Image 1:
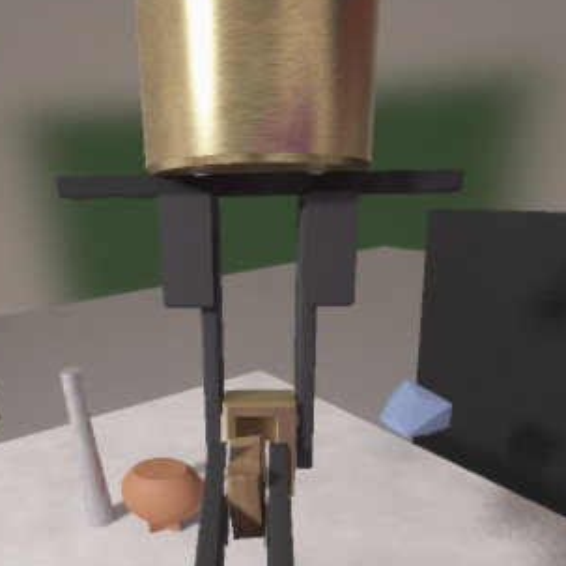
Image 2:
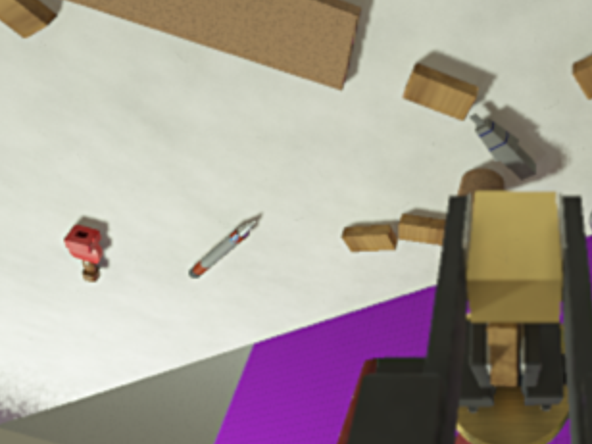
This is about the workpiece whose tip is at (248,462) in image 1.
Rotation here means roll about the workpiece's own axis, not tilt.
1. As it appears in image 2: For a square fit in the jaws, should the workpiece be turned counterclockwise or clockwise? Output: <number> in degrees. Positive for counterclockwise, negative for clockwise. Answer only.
+7

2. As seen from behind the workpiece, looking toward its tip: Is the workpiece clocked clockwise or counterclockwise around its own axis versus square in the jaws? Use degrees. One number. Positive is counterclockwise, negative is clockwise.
+7
